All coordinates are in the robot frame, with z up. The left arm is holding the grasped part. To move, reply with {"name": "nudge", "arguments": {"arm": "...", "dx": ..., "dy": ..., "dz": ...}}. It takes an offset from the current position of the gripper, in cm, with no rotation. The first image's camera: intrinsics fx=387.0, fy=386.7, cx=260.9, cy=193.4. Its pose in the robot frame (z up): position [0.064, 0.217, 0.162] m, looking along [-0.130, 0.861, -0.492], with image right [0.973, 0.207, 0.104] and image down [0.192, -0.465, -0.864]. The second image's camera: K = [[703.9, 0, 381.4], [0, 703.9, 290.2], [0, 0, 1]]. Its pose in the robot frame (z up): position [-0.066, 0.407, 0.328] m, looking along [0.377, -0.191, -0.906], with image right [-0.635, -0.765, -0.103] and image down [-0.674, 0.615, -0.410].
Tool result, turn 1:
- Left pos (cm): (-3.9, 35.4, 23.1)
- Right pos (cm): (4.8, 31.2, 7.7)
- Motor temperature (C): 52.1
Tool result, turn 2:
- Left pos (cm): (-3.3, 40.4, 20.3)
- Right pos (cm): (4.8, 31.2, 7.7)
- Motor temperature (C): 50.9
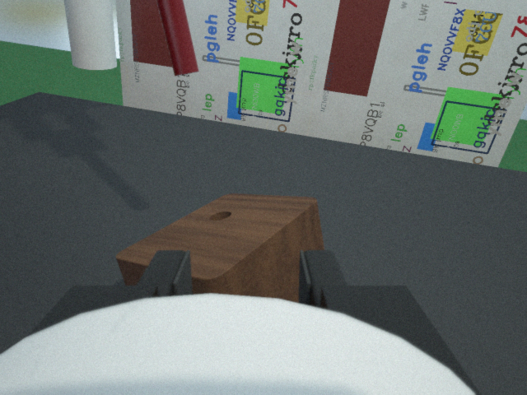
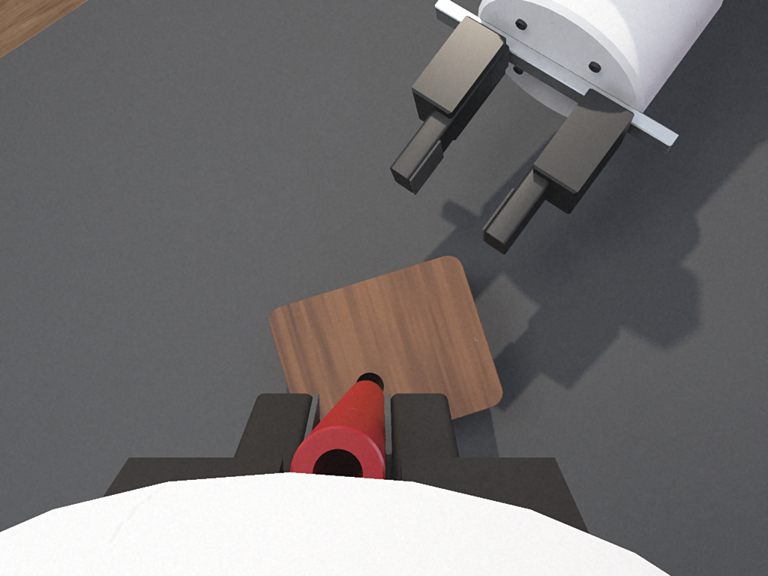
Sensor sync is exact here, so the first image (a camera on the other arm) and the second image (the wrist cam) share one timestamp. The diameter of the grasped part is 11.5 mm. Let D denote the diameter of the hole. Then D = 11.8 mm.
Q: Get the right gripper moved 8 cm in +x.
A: {"name": "nudge", "arguments": {"arm": "right", "dx": 8.0, "dy": 0.0, "dz": 0.0}}
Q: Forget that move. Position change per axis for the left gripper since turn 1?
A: (0.6, 5.0, -2.8)
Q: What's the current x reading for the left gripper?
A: -3.3
